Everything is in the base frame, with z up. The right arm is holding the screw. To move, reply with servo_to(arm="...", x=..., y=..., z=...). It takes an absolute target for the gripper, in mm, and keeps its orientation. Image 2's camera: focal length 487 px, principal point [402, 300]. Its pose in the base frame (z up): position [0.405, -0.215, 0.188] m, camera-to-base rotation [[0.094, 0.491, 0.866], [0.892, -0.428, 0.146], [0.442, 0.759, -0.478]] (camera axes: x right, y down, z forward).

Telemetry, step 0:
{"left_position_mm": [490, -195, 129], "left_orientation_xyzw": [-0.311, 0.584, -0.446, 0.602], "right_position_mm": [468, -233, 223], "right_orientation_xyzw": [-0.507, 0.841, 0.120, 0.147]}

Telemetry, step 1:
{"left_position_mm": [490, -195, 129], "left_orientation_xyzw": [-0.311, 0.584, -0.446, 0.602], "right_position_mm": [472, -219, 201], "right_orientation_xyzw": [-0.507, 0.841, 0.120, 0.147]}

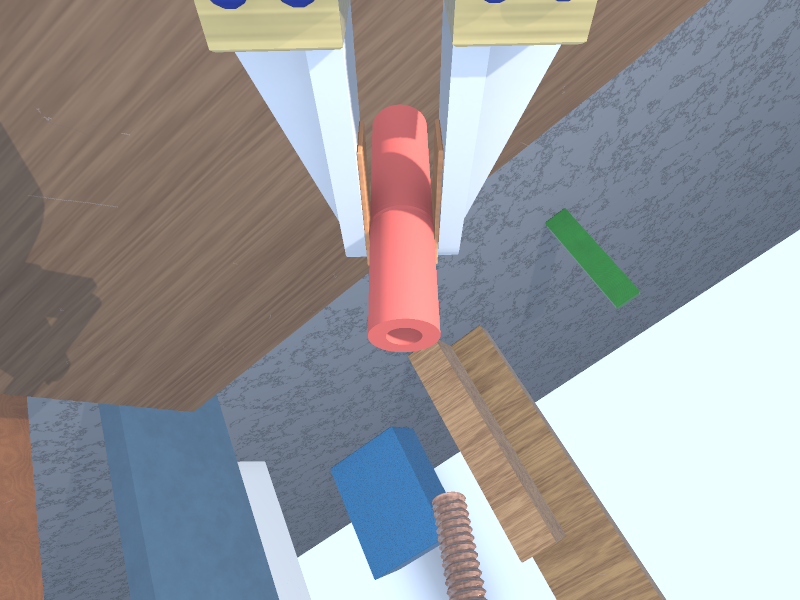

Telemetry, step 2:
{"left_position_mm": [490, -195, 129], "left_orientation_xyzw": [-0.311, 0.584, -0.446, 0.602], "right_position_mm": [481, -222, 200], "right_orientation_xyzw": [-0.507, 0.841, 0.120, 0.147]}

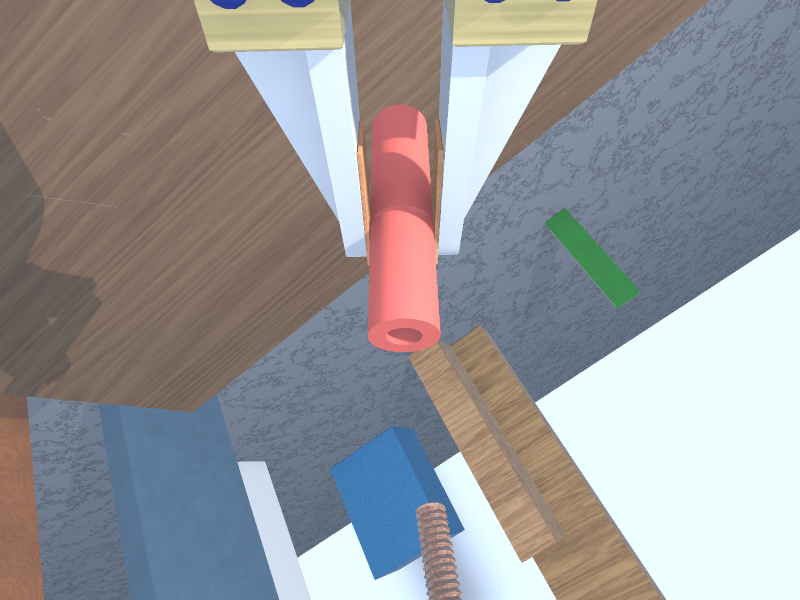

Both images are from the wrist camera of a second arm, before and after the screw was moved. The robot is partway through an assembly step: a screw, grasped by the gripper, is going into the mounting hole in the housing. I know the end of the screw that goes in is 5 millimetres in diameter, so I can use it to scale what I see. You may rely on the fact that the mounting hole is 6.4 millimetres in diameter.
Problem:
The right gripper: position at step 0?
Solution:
[468, -233, 223]

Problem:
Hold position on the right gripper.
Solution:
servo_to(arm="right", x=481, y=-222, z=200)

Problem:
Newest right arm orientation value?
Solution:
[-0.507, 0.841, 0.120, 0.147]
